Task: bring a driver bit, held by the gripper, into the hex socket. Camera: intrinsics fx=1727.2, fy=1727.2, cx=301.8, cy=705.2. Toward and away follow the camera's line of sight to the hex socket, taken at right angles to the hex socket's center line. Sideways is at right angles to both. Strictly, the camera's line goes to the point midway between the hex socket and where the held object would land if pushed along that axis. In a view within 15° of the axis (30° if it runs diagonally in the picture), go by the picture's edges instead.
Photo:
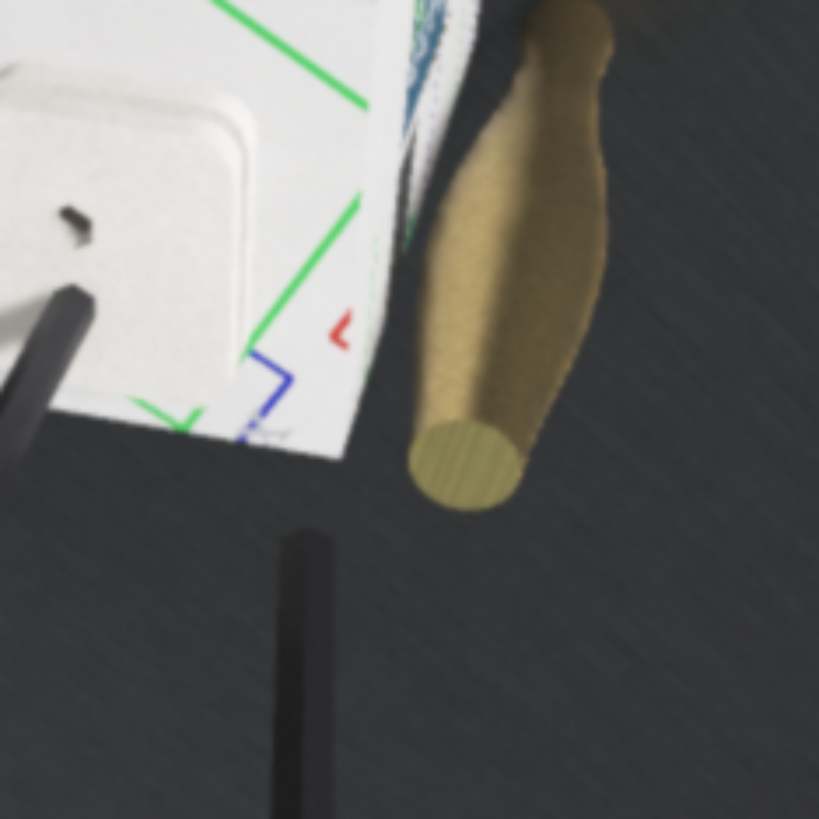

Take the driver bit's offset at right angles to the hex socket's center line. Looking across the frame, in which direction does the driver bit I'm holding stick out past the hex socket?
To the right.

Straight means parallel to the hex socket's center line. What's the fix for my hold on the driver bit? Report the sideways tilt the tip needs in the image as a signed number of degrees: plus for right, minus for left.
10.5°

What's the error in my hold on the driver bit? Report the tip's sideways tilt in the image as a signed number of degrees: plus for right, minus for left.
-10.5°

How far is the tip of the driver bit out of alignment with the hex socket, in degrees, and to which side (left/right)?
10.5 degrees, left

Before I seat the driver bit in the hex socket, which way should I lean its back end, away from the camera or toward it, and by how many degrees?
Away from the camera, by 4.5 degrees.
